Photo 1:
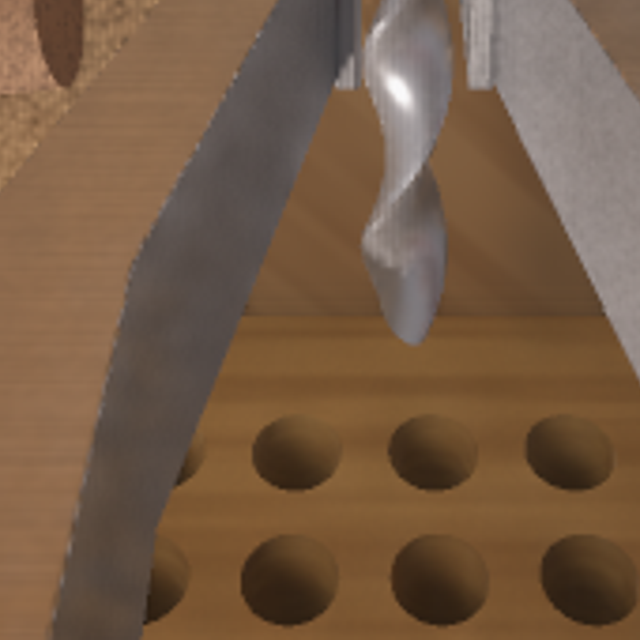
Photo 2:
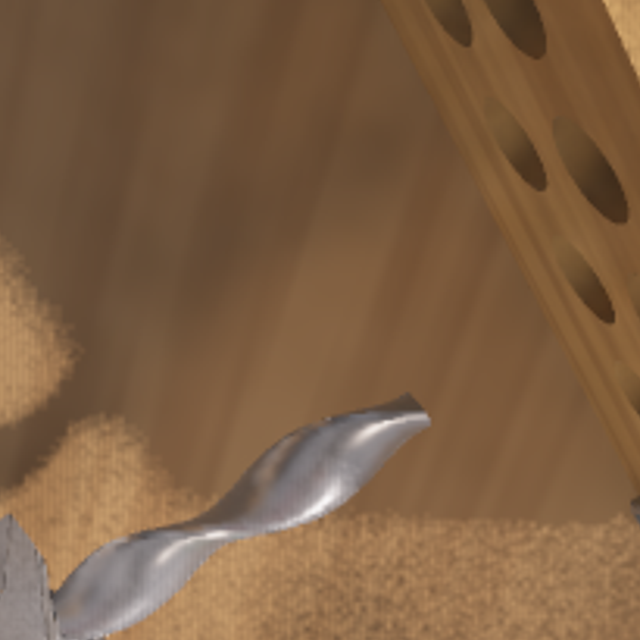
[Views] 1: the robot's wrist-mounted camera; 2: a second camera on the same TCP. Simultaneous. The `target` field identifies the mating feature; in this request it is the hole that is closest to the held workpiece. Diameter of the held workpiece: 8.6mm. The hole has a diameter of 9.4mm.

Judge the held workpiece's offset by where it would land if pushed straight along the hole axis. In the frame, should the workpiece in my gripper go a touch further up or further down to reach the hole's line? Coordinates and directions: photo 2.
up
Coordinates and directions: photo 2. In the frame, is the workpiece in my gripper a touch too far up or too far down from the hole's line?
down
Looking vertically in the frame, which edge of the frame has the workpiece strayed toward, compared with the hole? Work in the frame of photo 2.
The bottom edge
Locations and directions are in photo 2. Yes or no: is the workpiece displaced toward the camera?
No
